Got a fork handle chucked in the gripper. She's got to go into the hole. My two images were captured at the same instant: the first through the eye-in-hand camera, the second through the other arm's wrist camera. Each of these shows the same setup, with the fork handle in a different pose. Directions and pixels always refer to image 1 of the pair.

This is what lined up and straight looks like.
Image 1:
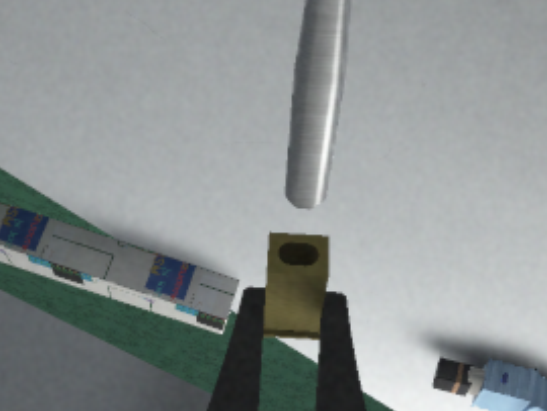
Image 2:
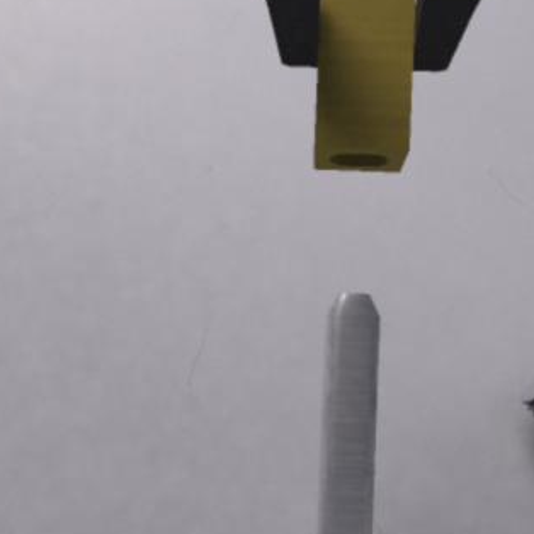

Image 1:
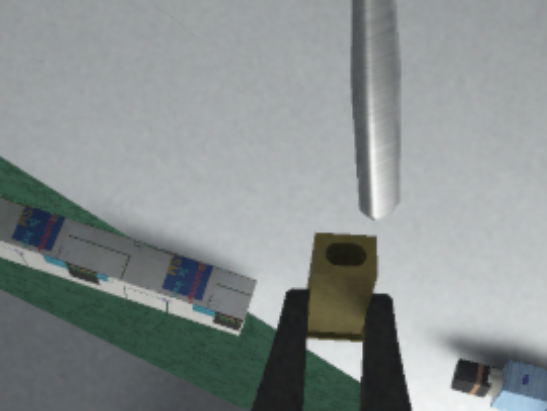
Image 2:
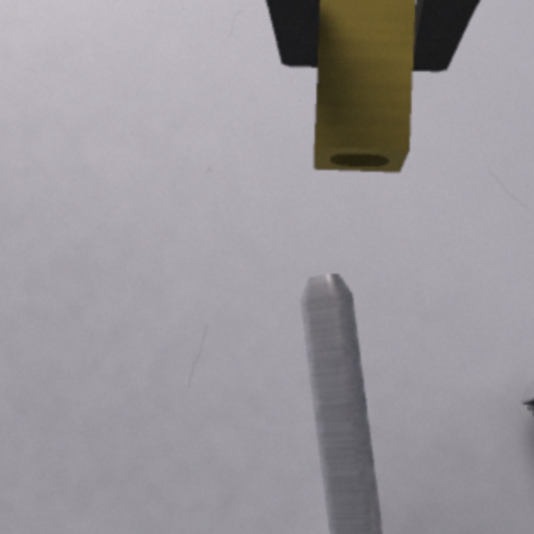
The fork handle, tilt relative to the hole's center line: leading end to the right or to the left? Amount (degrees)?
right, 10°
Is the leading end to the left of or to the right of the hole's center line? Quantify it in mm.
right, 5.7 mm
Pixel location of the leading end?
x=379, y=212

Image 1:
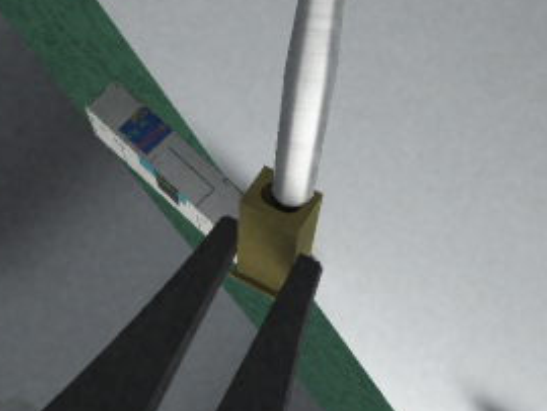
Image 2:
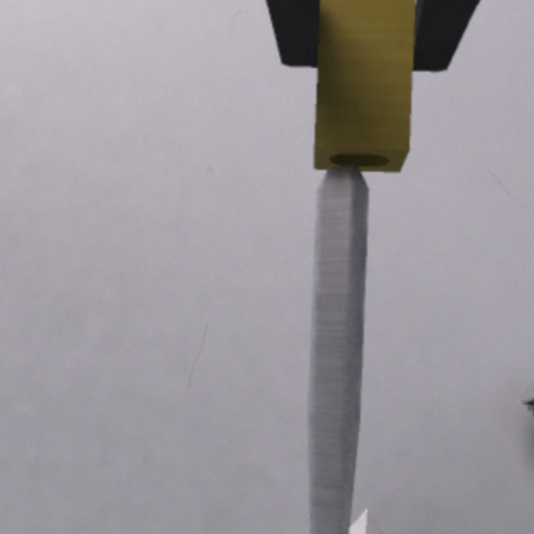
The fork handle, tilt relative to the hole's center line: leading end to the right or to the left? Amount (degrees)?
0°
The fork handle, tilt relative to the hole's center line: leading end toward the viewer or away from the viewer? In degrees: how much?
0°
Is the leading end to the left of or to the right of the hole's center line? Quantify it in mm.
right, 2.5 mm
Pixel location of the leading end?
x=291, y=199

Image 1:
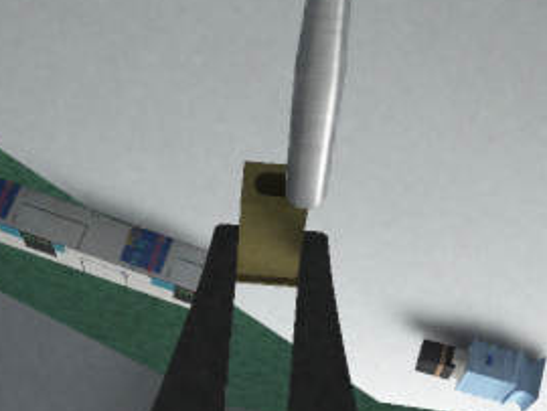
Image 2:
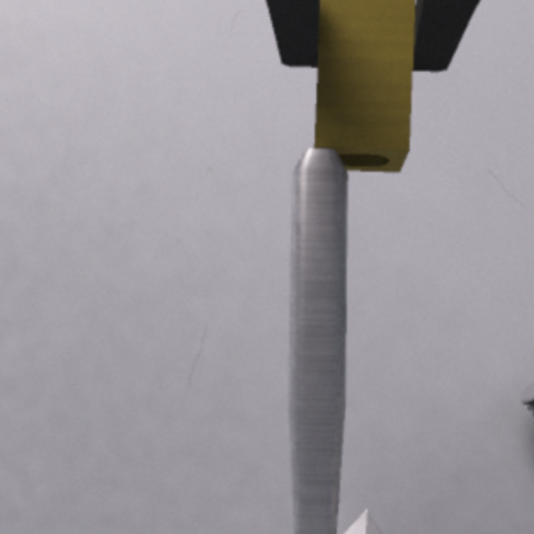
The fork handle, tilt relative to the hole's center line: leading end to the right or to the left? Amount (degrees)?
right, 2°
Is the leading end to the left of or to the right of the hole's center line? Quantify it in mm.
right, 7.6 mm
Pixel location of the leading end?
x=304, y=202

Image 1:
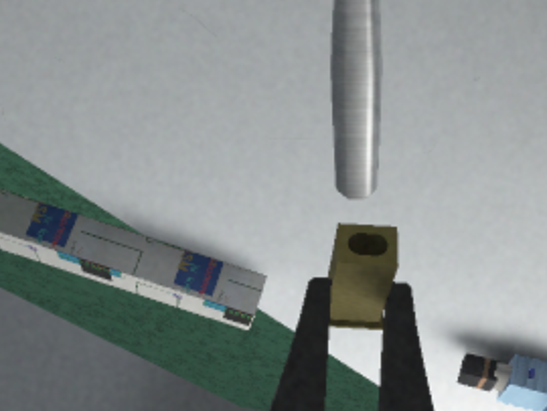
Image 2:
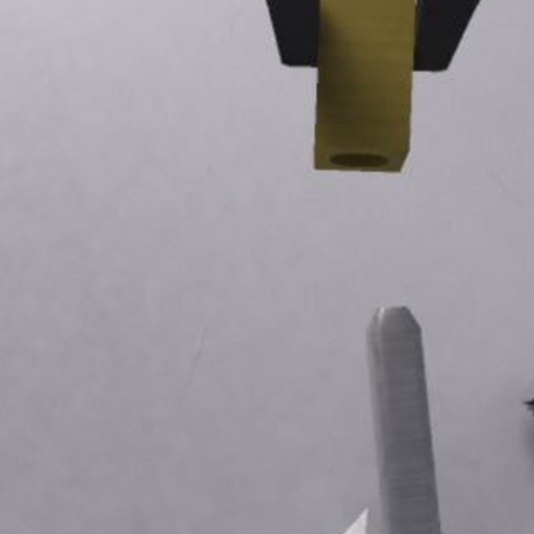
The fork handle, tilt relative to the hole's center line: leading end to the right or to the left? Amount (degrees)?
right, 7°
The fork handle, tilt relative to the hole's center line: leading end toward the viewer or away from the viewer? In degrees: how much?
away, 4°
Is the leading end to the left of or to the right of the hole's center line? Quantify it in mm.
left, 6.0 mm
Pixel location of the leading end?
x=356, y=193
